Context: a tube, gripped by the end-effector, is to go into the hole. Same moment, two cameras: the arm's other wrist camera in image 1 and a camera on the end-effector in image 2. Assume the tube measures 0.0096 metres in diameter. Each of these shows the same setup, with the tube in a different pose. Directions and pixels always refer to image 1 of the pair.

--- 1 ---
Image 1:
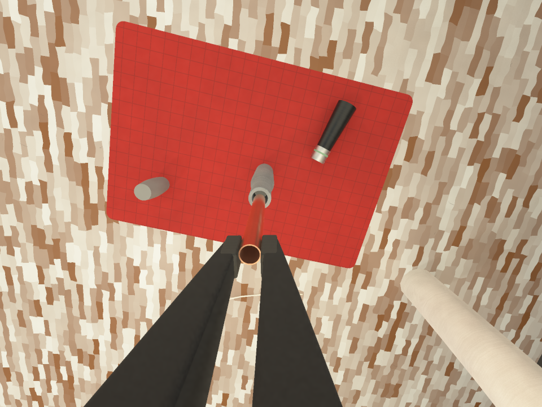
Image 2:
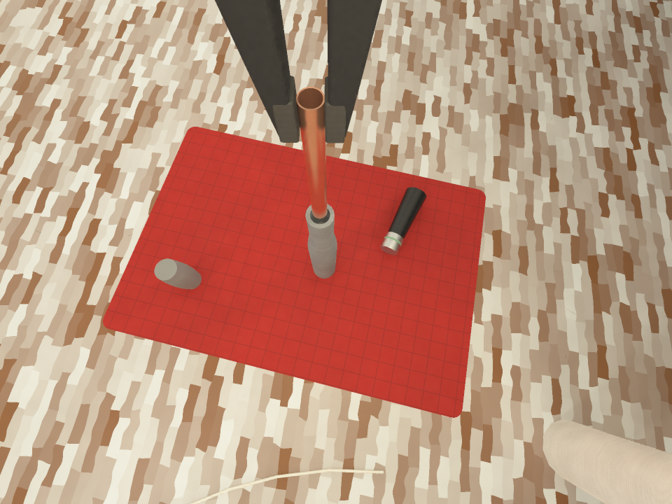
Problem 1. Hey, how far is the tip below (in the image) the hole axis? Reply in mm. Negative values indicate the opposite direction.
0
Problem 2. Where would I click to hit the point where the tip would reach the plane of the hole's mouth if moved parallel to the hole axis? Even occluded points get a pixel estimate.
(259, 198)

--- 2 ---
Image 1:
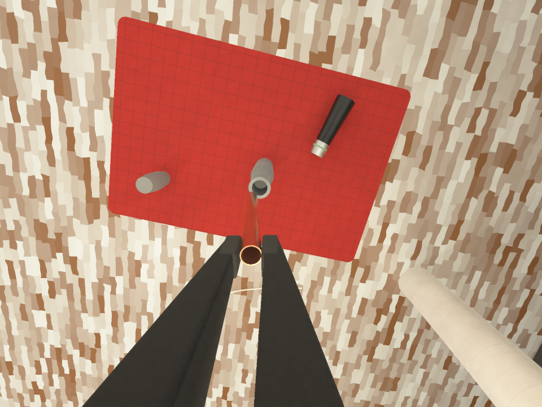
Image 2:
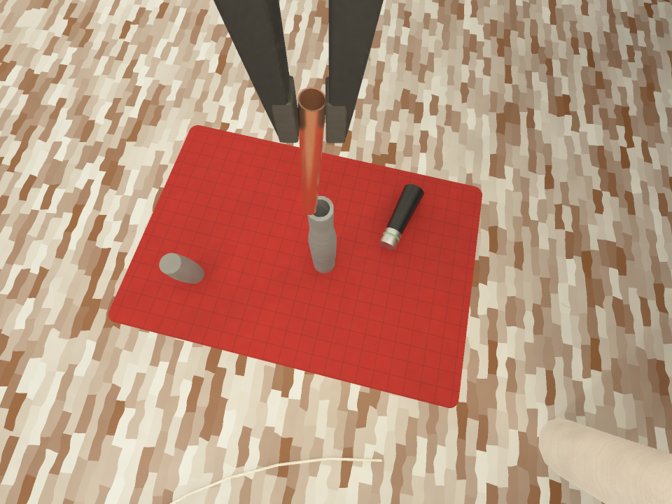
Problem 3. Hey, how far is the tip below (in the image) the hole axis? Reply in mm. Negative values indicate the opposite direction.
5
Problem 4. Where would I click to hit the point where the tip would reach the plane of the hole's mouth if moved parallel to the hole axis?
(252, 194)
